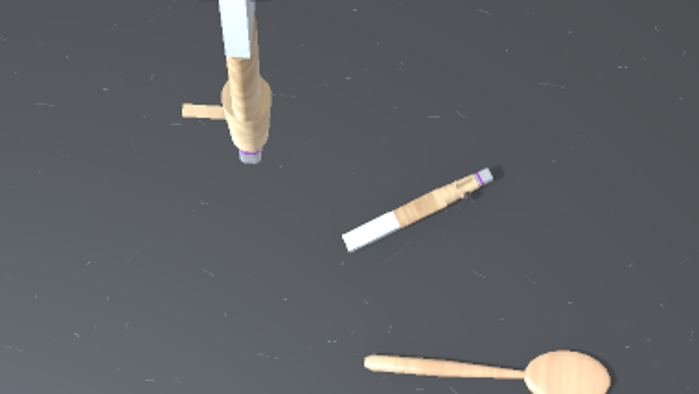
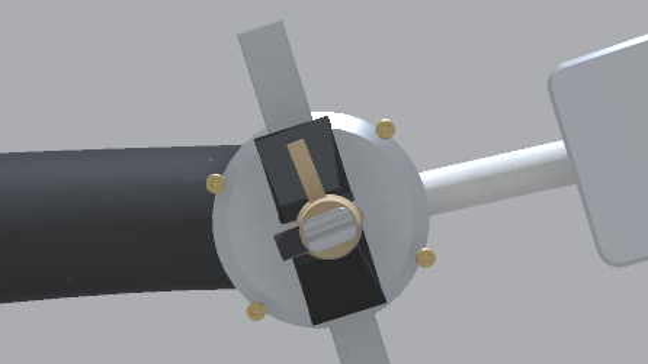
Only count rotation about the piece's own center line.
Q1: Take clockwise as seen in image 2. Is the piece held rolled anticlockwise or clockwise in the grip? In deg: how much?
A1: anticlockwise, 4°
